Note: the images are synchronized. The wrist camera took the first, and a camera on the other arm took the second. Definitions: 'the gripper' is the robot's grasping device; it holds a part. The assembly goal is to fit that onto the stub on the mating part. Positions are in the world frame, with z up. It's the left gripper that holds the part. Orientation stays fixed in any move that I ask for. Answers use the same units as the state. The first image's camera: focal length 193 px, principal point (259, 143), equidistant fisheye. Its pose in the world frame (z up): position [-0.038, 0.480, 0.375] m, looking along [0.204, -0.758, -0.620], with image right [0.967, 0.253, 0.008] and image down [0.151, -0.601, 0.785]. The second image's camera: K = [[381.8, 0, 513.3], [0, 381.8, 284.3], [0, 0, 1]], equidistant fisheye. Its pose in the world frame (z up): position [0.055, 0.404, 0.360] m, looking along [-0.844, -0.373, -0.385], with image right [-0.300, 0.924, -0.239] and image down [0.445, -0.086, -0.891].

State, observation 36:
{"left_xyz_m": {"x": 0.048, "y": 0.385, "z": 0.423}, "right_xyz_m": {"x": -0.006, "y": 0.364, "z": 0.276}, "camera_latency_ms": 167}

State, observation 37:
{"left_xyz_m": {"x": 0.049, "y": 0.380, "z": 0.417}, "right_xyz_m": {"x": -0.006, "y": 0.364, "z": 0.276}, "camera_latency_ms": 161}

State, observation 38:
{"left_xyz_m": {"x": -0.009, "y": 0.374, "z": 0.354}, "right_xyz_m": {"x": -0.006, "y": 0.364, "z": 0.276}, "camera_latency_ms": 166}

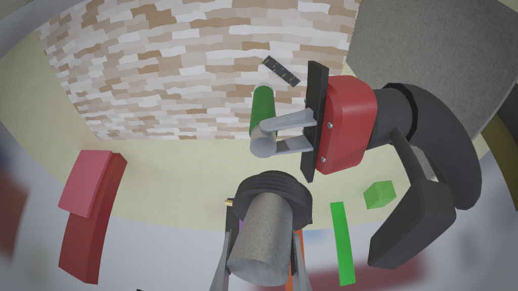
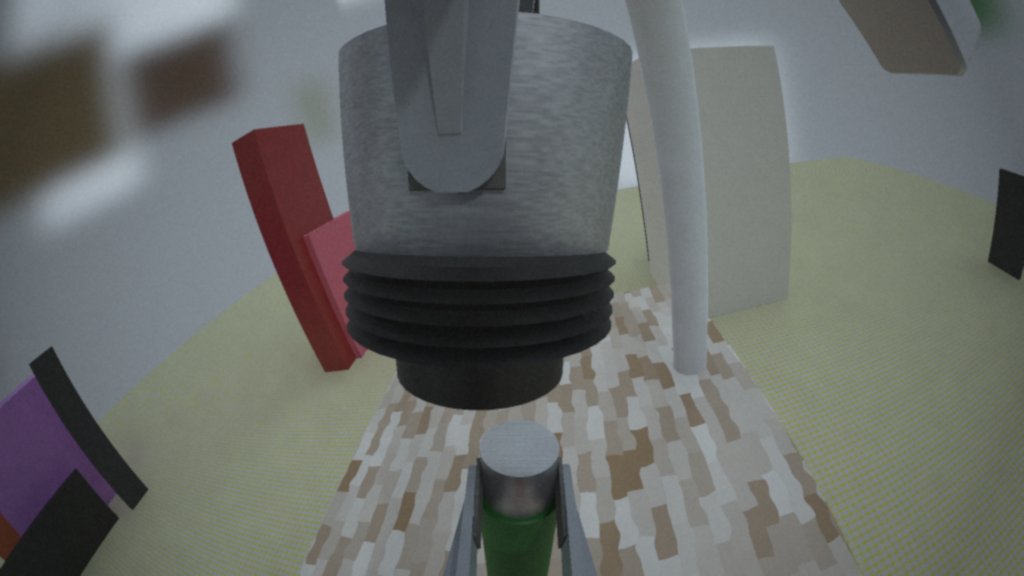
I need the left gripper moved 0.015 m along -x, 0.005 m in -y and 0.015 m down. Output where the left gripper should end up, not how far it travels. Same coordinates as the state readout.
{"x": -0.024, "y": 0.369, "z": 0.339}
